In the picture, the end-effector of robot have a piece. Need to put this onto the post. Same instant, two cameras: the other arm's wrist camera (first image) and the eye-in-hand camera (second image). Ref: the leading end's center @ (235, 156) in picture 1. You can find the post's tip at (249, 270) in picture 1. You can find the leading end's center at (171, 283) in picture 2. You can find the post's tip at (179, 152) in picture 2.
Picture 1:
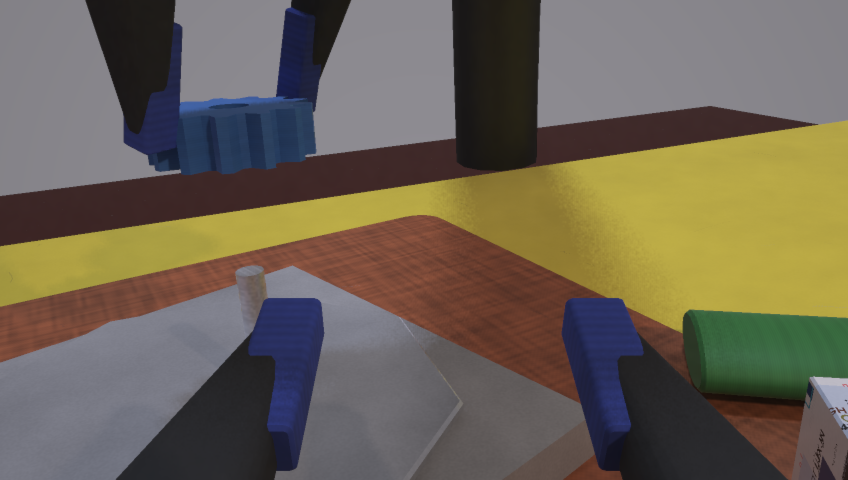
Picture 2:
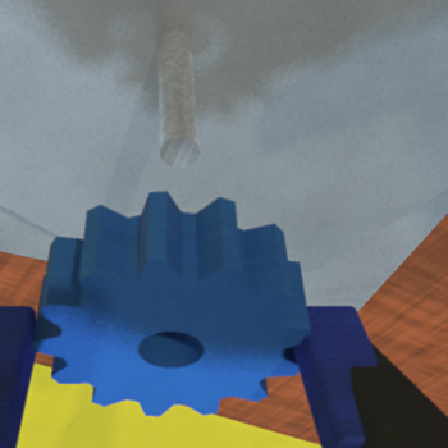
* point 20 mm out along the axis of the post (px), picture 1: (238, 196)
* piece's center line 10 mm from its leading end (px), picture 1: (230, 115)
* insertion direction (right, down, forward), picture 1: [0.05, 0.94, 0.34]
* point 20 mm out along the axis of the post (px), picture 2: (183, 232)
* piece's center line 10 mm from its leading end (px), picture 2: (170, 336)
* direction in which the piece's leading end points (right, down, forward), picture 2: [0.03, -0.74, 0.67]
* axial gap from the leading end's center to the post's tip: 29 mm
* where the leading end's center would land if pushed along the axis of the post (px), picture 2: (167, 158)
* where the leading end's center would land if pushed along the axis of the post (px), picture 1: (251, 266)
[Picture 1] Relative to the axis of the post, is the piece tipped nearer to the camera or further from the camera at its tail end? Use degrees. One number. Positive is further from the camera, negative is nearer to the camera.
1
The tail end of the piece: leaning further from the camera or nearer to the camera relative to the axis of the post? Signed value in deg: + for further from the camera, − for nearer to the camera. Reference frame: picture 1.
1
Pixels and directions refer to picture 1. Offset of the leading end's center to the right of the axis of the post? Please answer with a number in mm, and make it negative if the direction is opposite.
1
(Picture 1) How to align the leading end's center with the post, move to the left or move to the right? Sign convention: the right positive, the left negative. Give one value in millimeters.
-1
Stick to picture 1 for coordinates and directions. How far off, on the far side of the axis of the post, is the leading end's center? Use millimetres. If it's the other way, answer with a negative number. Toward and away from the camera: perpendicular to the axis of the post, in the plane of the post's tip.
3
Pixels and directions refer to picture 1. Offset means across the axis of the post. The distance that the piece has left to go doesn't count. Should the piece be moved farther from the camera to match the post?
No
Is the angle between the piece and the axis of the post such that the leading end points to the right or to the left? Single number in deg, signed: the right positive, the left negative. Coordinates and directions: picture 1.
-1
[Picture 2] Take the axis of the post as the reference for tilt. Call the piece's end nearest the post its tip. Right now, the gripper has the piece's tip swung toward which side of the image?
Right
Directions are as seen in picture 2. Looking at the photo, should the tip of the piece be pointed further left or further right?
It should be pointed further left.
